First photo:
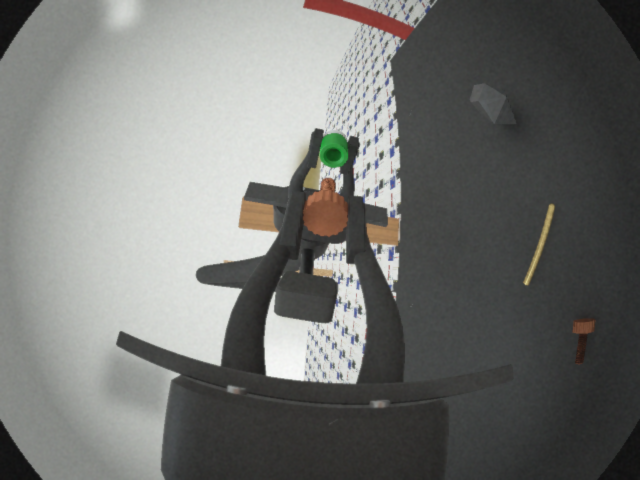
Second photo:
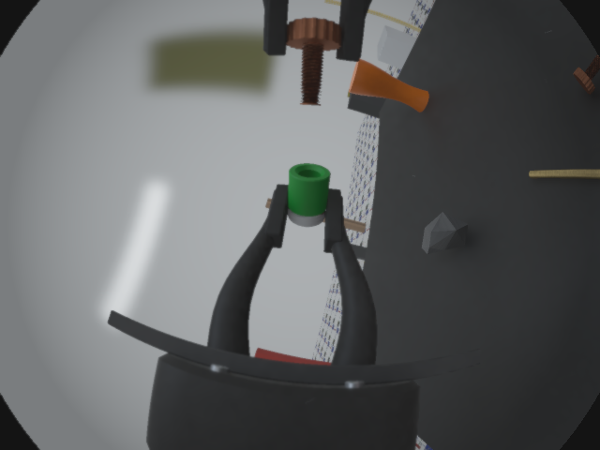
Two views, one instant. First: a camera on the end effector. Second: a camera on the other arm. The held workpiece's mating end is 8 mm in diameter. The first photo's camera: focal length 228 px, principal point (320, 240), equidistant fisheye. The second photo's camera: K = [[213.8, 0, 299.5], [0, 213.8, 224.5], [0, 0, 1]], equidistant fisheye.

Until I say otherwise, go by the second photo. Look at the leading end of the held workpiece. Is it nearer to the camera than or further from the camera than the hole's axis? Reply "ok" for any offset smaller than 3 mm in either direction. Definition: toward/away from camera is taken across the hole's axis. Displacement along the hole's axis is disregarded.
ok
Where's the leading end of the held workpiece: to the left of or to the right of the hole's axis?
left
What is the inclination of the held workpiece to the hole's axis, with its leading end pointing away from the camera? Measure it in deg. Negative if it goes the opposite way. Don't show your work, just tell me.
-6.7
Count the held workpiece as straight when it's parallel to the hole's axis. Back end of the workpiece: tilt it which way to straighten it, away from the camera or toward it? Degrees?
Toward the camera, 6.7°
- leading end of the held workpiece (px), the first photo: (328, 183)
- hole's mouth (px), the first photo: (333, 156)
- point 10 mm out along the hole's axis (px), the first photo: (333, 164)
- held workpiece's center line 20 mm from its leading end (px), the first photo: (326, 204)
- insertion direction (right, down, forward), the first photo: [0.08, -0.75, 0.65]
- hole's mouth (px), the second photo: (309, 171)
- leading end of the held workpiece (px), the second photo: (310, 105)
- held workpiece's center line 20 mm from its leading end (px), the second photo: (312, 53)
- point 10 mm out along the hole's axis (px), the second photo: (311, 148)
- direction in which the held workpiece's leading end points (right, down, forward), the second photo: [-0.04, 0.84, 0.54]
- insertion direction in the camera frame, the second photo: [-0.05, 0.77, 0.63]
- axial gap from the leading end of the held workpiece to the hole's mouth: 27.8 mm
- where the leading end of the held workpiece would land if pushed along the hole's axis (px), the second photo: (305, 172)
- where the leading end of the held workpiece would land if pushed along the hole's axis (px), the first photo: (330, 158)
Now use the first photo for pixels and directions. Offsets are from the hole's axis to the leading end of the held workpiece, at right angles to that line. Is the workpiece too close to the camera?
No.
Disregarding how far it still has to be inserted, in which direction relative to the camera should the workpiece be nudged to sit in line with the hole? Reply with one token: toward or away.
toward
